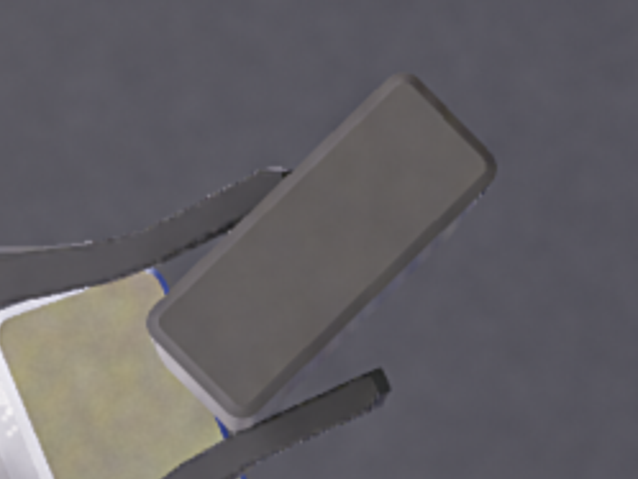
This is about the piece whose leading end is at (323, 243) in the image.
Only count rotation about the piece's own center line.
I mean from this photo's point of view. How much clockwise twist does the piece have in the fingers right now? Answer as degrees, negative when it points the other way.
-21
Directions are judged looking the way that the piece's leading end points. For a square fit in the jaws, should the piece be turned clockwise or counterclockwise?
counterclockwise
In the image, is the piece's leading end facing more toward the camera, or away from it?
toward
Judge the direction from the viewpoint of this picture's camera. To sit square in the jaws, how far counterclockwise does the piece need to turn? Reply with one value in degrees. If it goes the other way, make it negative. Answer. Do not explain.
-21
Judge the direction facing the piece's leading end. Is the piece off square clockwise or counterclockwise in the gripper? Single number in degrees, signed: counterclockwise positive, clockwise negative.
+21
